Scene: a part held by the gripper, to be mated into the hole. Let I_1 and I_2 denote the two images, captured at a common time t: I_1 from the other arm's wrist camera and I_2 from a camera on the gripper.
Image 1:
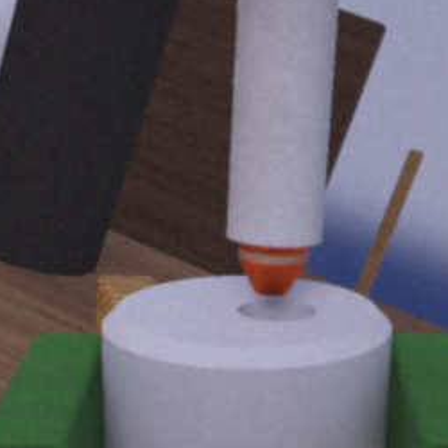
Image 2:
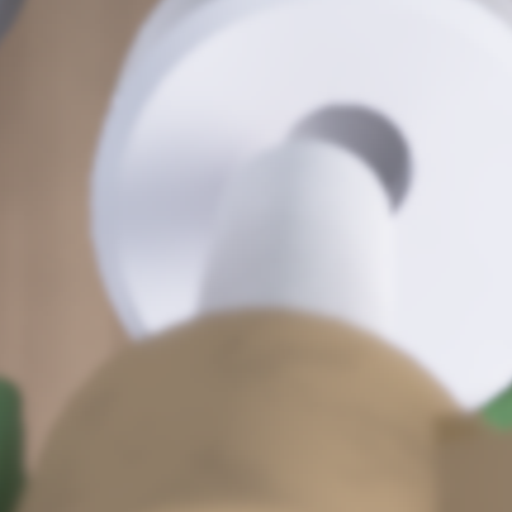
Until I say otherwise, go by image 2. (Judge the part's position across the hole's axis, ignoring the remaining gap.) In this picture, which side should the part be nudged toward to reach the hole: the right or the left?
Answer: It should be nudged toward the right.
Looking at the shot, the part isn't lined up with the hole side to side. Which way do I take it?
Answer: Right
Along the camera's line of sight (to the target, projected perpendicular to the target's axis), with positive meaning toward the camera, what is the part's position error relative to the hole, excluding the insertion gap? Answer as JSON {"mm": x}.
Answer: {"mm": -1.5}
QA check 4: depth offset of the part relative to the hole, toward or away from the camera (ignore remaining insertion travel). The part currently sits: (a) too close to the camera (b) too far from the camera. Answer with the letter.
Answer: b
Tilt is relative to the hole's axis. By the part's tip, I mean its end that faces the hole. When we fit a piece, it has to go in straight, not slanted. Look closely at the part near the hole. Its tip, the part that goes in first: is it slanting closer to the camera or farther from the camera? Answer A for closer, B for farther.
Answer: B
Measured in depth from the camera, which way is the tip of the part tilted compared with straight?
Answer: Away from the camera
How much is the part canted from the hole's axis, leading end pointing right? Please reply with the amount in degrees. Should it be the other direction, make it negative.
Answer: +1
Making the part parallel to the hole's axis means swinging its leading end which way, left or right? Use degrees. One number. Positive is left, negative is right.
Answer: +1
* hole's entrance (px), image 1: [276, 310]
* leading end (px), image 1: [270, 292]
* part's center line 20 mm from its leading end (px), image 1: [281, 113]
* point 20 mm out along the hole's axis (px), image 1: [280, 126]
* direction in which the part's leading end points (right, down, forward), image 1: [-0.06, 0.97, 0.23]
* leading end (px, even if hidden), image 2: [306, 196]
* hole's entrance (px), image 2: [345, 169]
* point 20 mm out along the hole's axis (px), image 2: [346, 277]
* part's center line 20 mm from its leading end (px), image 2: [294, 297]
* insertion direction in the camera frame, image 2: [-0.01, -0.33, 0.94]
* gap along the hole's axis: 1.3 mm
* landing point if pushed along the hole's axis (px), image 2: [307, 190]
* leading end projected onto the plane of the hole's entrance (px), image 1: [270, 303]
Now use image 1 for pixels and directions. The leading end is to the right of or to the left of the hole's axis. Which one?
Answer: left
